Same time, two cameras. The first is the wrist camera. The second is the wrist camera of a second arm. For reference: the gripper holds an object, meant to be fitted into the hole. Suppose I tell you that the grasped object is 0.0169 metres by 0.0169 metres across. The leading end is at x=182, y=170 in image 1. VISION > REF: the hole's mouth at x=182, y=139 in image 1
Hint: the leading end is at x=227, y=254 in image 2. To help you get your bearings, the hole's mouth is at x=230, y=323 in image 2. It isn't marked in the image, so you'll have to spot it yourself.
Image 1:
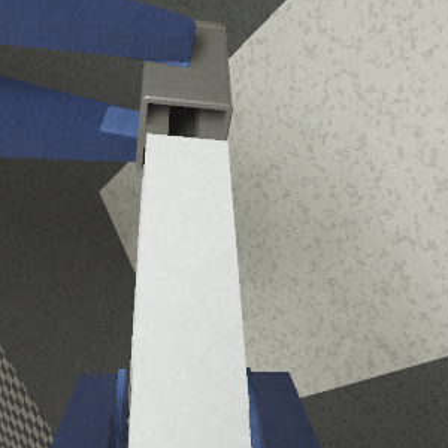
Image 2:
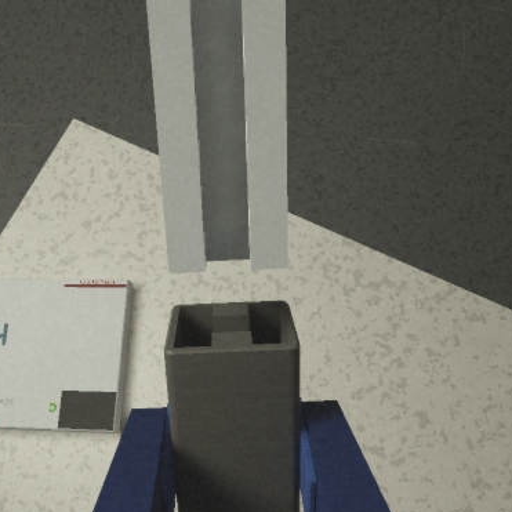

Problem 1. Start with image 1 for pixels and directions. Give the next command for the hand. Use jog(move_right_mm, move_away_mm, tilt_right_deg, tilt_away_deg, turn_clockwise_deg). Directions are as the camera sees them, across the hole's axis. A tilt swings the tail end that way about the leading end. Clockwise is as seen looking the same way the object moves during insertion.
jog(0.0, 0.0, 0, 0, 0)

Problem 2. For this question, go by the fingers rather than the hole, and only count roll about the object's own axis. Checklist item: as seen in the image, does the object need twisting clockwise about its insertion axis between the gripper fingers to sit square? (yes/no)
No

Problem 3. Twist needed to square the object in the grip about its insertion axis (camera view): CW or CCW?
CCW

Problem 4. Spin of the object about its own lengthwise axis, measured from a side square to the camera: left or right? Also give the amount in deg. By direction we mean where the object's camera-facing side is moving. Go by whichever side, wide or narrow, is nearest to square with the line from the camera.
right, 7 deg
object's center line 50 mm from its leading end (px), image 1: x=183, y=351
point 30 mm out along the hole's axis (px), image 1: x=182, y=227
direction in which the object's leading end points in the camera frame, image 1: [0.00, -0.72, 0.70]
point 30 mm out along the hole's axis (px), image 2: x=222, y=128
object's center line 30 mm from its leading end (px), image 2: x=218, y=41
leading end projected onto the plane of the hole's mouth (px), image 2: x=230, y=323
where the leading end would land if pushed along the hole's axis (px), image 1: x=182, y=139
